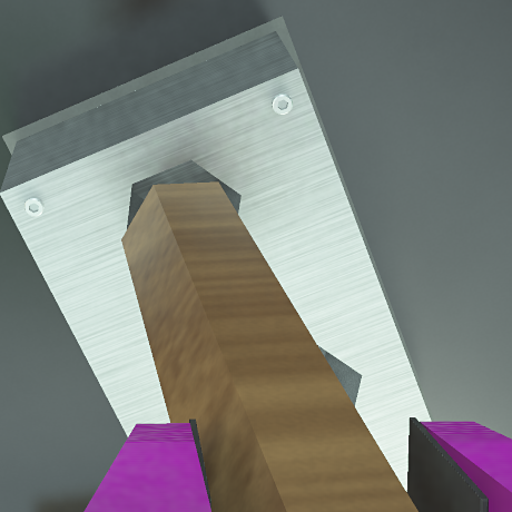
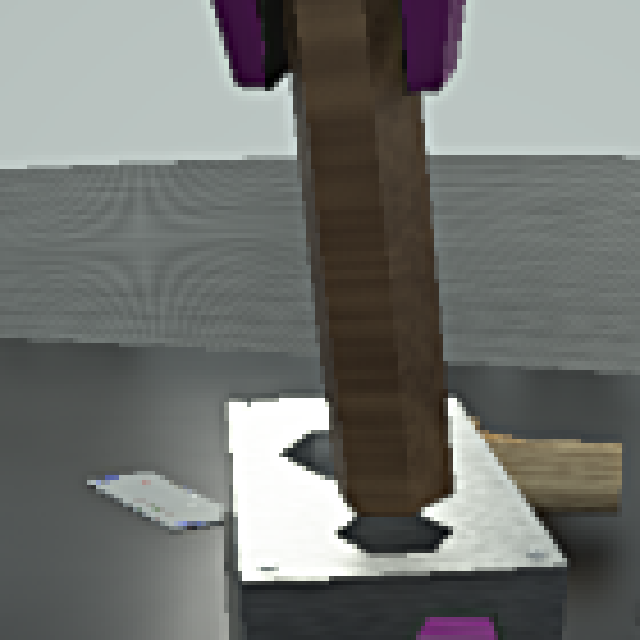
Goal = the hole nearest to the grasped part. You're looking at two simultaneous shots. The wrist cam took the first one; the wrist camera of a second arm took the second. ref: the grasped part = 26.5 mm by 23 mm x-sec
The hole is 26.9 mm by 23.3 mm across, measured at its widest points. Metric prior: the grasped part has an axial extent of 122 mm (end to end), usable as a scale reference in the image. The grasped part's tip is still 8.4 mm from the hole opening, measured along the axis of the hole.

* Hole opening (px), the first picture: (182, 218)
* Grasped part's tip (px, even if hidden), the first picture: (184, 234)
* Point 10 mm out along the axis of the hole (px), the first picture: (184, 237)
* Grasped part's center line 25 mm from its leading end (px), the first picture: (205, 282)
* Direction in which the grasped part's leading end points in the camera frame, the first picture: [-0.11, -0.36, 0.93]
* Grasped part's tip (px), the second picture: (395, 496)
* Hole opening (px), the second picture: (394, 532)
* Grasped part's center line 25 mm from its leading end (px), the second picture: (384, 385)
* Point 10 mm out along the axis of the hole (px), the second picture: (395, 489)
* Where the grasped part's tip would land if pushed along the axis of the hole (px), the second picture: (394, 532)
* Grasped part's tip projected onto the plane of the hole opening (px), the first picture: (182, 218)
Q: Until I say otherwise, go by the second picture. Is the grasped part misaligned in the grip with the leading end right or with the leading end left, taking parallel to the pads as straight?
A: Right
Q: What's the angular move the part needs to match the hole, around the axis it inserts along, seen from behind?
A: 23 degrees counterclockwise
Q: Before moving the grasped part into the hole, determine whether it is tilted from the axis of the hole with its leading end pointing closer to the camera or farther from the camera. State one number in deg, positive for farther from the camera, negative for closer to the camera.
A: 1
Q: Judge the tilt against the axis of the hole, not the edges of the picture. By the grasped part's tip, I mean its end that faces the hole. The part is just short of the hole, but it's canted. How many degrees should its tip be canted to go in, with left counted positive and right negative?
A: +7°
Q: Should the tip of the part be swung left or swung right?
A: It should be swung left.
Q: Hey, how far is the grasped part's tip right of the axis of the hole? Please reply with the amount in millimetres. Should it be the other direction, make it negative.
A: 0.0
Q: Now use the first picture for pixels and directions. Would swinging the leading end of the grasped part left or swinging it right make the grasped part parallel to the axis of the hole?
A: Right
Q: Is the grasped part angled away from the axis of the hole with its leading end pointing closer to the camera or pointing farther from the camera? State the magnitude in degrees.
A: 2° farther
